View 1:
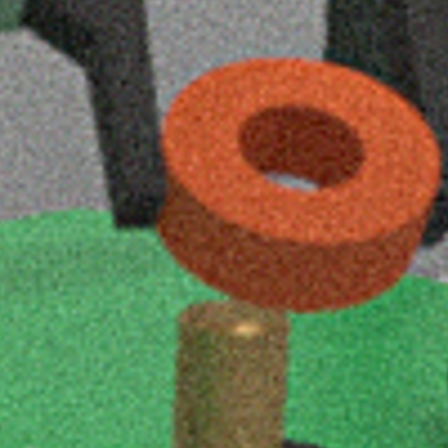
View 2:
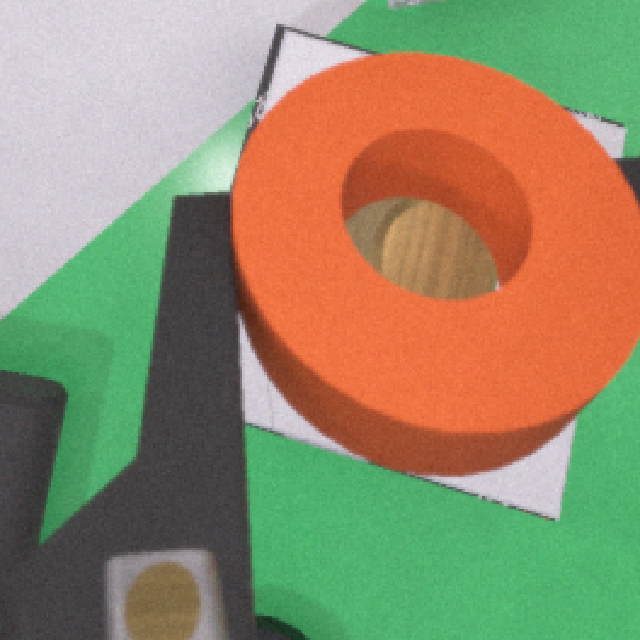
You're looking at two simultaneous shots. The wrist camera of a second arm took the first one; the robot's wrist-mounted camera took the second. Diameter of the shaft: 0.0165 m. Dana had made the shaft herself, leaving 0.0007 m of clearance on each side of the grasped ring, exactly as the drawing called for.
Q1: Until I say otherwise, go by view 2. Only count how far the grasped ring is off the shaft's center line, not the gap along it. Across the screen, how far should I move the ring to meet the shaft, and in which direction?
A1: 6.3 mm to the right

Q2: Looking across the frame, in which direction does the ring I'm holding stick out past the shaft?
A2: To the left.

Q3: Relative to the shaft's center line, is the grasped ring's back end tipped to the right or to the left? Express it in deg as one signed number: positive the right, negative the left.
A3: -1

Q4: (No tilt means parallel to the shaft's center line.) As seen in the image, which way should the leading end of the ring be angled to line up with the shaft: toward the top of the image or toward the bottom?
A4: top

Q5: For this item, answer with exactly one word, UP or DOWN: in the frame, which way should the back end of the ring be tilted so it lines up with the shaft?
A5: DOWN

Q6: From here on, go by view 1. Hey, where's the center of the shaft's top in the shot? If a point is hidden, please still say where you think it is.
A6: (234, 311)

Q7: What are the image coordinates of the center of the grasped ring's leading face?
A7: (283, 217)

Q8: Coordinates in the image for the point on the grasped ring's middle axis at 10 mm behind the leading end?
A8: (296, 165)

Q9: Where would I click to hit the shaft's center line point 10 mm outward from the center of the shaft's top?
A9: (238, 244)

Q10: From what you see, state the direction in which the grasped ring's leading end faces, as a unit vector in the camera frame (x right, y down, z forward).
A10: [-0.06, 0.65, 0.76]

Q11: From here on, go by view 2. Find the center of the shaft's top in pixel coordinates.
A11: (437, 260)

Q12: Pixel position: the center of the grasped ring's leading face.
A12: (413, 271)

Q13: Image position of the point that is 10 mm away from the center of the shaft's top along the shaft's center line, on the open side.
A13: (461, 269)

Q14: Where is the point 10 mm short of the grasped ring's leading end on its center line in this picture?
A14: (428, 225)

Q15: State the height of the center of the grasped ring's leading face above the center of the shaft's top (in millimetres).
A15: 14.0 mm

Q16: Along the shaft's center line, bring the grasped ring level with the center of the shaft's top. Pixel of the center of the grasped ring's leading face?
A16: (387, 258)

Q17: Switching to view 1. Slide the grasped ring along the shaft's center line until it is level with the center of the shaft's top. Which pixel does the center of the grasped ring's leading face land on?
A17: (277, 312)

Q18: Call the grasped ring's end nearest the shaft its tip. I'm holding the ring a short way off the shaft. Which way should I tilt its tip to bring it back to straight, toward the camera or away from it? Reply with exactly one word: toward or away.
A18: toward

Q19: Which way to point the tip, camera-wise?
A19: Toward the camera.

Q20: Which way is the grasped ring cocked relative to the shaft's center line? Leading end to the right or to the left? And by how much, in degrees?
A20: left, 7°
